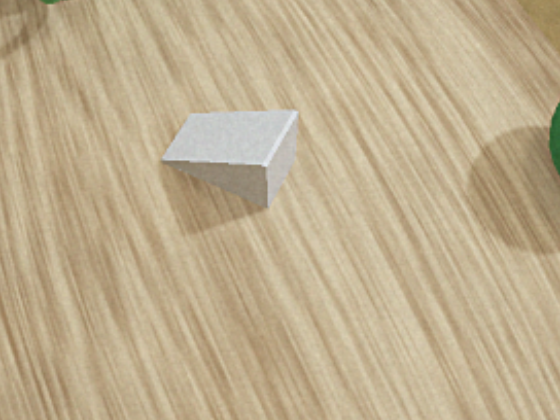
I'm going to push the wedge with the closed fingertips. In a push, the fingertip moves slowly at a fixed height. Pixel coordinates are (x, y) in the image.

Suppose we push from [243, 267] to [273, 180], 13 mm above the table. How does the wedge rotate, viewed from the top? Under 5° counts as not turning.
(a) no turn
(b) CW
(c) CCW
c
